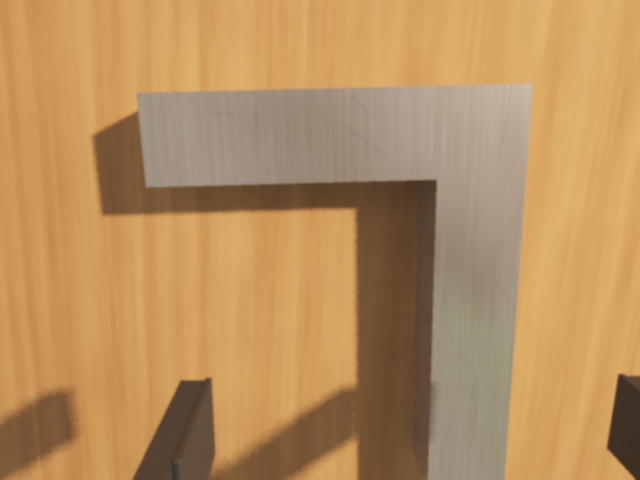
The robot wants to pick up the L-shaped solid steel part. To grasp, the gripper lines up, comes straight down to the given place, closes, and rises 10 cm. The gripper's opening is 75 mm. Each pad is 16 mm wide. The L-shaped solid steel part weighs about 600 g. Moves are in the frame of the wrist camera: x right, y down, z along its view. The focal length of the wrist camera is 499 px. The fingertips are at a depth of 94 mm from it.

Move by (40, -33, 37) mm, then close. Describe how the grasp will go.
It's held firmly, and lifts cleanly.

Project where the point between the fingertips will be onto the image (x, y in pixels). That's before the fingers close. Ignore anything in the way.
(538, 237)
